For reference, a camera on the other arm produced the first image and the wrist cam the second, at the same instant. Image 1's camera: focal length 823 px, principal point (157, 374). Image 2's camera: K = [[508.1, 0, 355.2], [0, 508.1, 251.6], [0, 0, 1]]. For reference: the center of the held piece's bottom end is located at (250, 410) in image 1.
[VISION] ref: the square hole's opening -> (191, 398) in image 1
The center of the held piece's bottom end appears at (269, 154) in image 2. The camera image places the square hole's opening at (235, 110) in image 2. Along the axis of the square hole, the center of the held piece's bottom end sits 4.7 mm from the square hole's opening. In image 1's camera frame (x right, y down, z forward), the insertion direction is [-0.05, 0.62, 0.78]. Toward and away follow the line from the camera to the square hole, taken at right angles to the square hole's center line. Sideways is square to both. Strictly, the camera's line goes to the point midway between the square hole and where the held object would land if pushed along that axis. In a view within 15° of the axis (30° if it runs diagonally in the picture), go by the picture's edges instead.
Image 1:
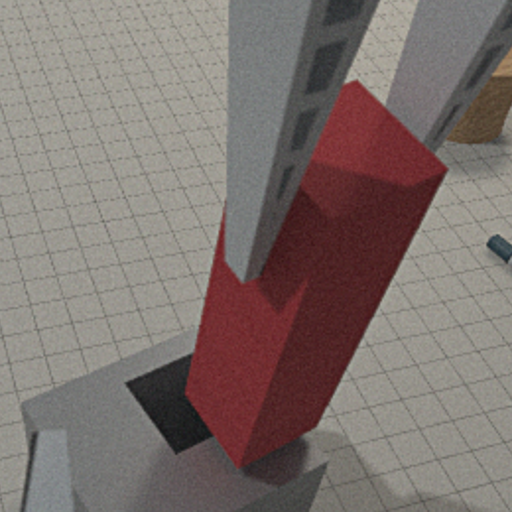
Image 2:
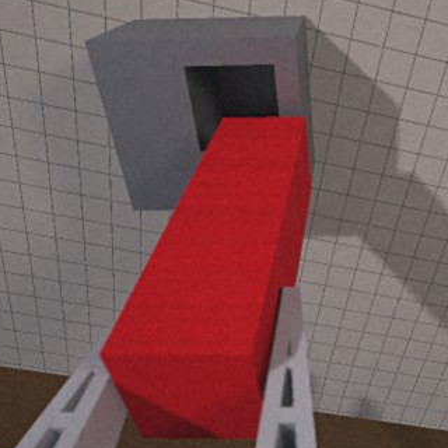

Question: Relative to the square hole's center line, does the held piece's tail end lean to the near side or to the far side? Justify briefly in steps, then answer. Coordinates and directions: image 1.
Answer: If it were straight, the held piece would be seen about 37° from end-on
It's seen about 31° from end-on
Its tail end leans 37 - 31 = 6° to the near side, so its tip points to the far side
Answer: near side

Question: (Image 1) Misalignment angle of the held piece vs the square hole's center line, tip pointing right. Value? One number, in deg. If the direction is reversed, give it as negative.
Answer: -3

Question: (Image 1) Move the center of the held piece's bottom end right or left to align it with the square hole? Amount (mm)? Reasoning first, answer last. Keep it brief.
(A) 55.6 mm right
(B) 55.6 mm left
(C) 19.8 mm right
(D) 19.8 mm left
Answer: Tip at (250, 410), square hole at (191, 398)
Gap along the axis ≈ 4.7 mm
Pushed straight in, it lands at (248, 418)
Its miss has a component of 60.0 px right
Scale that way ≈ 3.03 px/mm
Offset = 60.0 / 3.03 = 19.8 mm
Answer: D

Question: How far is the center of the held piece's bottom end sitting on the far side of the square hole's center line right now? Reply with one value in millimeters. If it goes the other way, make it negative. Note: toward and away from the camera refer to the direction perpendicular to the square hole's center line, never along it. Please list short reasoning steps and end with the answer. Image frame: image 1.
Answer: Image 1: tip at (250, 410), square hole at (191, 398)
Image 2: tip at (269, 154), square hole at (235, 110)
Let g be the gap along the axis, d the offset away from image 1's camera, and s the offset to the right in image 1
s ≈ 19.8 mm
In image 1 it looks -1.4 mm out along the axis: 0.61 g + 0.79 d - 0.05 s = -1.4
In image 2 it looks 7.0 mm out along the axis: 0.35 g - 0.93 d + 0.08 s = 7.0
Solving: g = 4.6 mm, d = -4.1 mm
Answer: -4.1

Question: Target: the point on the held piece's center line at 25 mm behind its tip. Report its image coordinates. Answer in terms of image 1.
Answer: (265, 369)

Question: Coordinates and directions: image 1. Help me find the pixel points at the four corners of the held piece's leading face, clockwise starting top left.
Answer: (185, 393), (262, 356), (317, 427), (237, 469)

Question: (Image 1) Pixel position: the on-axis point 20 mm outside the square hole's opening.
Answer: (196, 359)

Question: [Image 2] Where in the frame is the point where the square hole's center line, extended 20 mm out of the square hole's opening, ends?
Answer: (224, 127)

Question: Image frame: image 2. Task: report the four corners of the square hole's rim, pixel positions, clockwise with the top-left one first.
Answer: (183, 66), (274, 64), (282, 150), (200, 152)

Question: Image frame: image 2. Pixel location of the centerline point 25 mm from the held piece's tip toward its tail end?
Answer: (258, 188)

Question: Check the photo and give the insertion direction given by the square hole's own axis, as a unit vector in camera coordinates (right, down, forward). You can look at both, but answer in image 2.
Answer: [-0.01, -0.54, 0.84]

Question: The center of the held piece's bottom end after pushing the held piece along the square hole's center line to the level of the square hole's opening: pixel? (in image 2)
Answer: (271, 150)
